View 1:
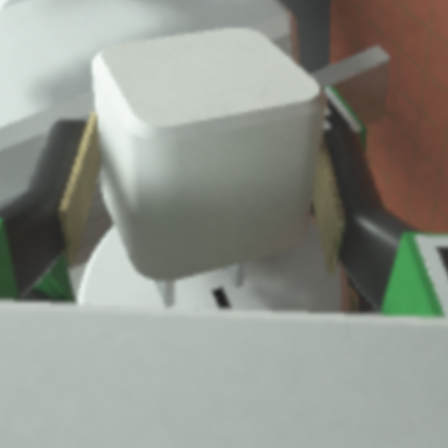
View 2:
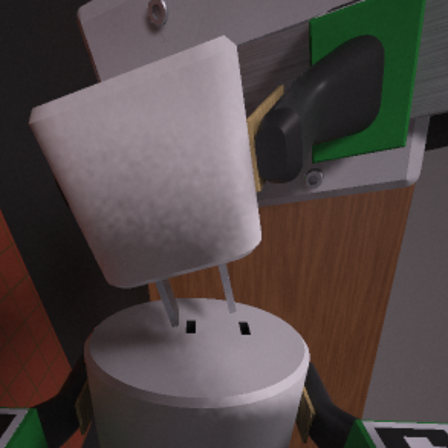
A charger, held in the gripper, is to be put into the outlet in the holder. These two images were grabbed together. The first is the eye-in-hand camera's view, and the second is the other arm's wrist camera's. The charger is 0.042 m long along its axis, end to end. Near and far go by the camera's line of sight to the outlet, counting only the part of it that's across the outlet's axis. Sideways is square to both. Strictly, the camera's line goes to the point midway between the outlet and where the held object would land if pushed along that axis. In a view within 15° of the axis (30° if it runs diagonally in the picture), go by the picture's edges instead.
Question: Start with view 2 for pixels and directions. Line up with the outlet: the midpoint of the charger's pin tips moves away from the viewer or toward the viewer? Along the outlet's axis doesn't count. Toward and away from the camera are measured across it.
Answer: Away

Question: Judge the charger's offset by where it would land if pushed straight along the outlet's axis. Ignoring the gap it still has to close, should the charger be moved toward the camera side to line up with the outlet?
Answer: No

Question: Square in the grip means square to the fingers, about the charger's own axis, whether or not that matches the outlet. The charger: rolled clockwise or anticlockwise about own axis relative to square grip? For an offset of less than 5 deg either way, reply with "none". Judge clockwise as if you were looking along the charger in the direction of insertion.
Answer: Anticlockwise

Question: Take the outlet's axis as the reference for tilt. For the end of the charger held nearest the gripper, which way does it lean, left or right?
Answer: left

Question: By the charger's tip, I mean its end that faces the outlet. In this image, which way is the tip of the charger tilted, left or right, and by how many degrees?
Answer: Right, 16 degrees

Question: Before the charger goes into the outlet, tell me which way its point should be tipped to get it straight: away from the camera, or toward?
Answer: Toward

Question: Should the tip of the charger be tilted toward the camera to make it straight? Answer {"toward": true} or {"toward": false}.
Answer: {"toward": true}
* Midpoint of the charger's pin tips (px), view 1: (198, 285)
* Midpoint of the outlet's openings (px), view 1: (190, 319)
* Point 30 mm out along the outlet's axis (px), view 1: (151, 233)
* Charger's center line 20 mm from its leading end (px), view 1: (201, 195)
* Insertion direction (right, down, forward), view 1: [0.18, 0.62, 0.76]
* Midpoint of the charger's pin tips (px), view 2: (203, 312)
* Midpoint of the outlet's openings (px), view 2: (217, 327)
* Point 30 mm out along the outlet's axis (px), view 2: (227, 183)
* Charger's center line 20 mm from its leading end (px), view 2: (176, 224)
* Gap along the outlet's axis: 5 mm
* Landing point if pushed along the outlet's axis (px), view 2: (202, 332)
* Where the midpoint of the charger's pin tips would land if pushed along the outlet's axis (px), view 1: (203, 297)

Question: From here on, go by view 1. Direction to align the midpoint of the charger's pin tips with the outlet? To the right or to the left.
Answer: Left

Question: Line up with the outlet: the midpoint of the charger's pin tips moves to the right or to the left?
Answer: Left

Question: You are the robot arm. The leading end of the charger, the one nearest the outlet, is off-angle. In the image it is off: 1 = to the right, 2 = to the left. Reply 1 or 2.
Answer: 2
